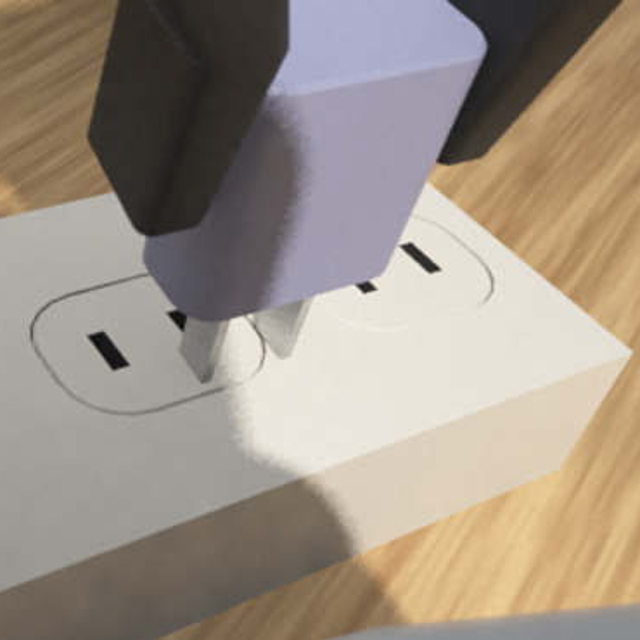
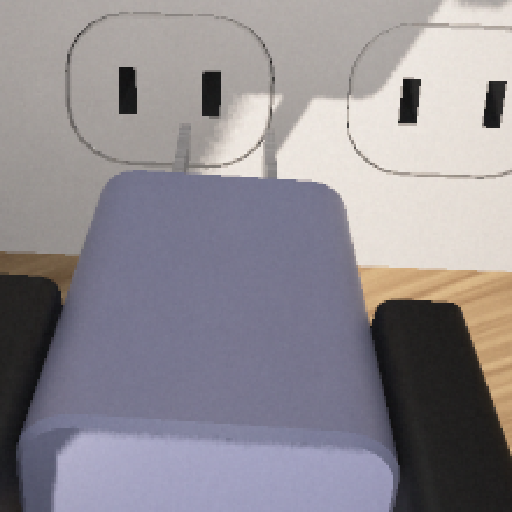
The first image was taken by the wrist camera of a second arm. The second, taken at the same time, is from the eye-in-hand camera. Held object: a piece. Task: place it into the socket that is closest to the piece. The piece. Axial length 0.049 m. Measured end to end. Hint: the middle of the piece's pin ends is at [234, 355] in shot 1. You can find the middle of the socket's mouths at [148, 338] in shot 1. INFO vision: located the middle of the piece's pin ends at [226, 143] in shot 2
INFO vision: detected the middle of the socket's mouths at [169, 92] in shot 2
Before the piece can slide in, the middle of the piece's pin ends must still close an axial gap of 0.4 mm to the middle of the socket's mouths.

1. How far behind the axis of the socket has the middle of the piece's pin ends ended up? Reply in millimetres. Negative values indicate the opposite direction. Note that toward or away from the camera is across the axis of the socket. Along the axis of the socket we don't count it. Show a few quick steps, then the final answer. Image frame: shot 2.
Shot 2: leading end at [226, 143], socket at [169, 92]
Shot 1: leading end at [234, 355], socket at [148, 338]
Let g be the gap along the axis, d the offset away from shot 2's camera, and s the offset to the right in shot 2
s ≈ 9.6 mm
In shot 2 it looks 5.3 mm out along the axis: 0.45 g + 0.89 d - 0.1 s = 5.3
In shot 1 it looks -0.3 mm out along the axis: 0.75 g - 0.57 d + 0.34 s = -0.3
Solving: g = 0.4 mm, d = 6.8 mm
=> 6.8

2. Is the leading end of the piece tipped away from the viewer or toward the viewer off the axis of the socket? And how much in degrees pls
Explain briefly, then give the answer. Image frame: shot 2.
Leading end at [226, 143]
30 mm back along its center line: [216, 307]
If it were straight, that would be at [219, 290]
The difference has a component of 17.6 px away from the viewer
At about 7.8 px/mm, that's 17.6 / 7.8 = 2.3 mm
Its tail end leans asin(2.3 / 30) = 4° that way, so its leading end points toward the viewer
=> Toward, 4°

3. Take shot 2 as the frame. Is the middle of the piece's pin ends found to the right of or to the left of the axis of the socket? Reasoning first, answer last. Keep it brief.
Leading end at [226, 143], socket at [169, 92]
Gap along the axis ≈ 0.4 mm
Pushed straight in, it lands at [226, 141]
Its miss has a component of 63.3 px to the right
Scale that way ≈ 6.57 px/mm
Offset = 63.3 / 6.57 = 9.6 mm
=> Right

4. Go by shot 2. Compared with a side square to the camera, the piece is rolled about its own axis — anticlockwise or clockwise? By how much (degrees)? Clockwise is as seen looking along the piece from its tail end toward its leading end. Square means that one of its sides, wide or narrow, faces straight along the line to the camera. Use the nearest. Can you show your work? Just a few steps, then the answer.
Across its leading end, its midline runs from [180, 140] to [272, 145]
Square to the camera, that would run from [180, 140] to [272, 145]
So it's rolled about 0°
=> 0°

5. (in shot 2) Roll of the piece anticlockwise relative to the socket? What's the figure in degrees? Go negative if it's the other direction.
-1
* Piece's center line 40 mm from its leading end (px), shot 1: [319, 102]
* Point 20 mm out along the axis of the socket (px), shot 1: [170, 218]
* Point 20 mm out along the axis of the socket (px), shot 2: [150, 167]
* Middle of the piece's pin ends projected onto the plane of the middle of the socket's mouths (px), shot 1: [233, 358]

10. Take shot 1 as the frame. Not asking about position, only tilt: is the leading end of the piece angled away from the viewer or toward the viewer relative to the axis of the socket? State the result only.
Away

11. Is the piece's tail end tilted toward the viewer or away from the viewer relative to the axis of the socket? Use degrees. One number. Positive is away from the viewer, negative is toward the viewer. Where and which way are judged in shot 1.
-4

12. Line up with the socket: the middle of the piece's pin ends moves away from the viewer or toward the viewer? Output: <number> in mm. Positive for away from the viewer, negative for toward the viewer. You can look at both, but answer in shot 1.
0.3
